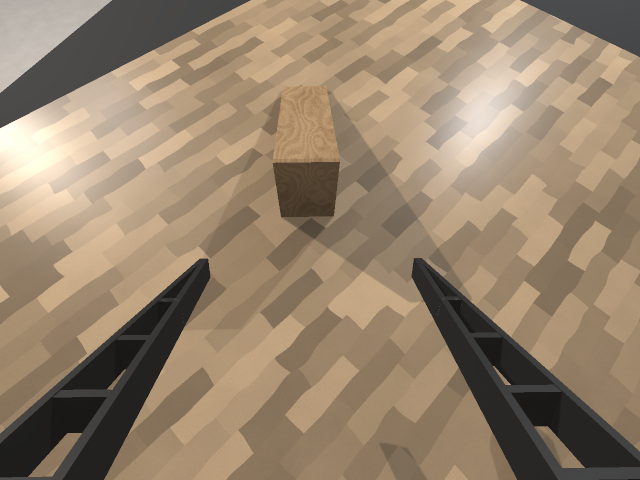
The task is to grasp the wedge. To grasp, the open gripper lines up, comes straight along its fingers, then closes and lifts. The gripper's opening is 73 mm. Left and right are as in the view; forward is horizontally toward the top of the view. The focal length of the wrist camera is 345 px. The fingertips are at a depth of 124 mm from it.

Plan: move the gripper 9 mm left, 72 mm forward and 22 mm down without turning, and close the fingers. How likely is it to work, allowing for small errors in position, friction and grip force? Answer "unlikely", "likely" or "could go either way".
likely

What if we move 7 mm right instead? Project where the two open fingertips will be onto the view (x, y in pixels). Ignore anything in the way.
[229, 268] and [432, 267]

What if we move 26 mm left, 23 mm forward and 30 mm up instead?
[110, 159] and [346, 160]
